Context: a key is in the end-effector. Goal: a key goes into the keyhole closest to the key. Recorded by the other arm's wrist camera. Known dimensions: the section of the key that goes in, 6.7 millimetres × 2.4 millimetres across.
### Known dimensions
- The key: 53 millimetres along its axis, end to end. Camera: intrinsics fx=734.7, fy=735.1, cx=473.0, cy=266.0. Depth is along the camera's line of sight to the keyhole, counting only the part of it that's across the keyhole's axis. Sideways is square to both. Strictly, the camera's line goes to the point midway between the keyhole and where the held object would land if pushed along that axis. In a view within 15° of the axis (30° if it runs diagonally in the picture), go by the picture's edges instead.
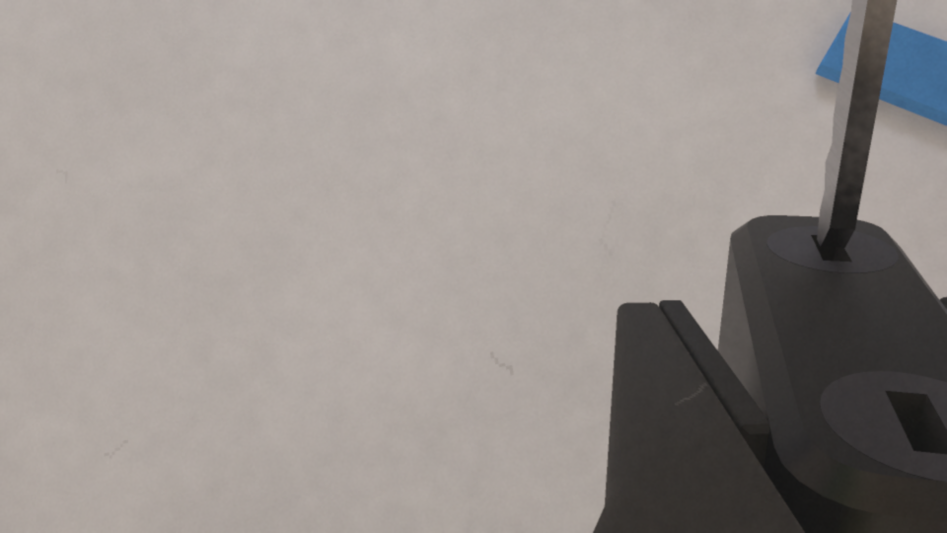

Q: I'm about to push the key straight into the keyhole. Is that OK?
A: Yes. It's lined up and straight, so guide it straight in.
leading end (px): x=830, y=243
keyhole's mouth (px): x=830, y=248
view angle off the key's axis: 69°
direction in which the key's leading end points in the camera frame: [0.04, 0.91, 0.41]
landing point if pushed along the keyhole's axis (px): x=830, y=247
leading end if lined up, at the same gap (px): x=831, y=244
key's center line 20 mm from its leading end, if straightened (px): x=864, y=49
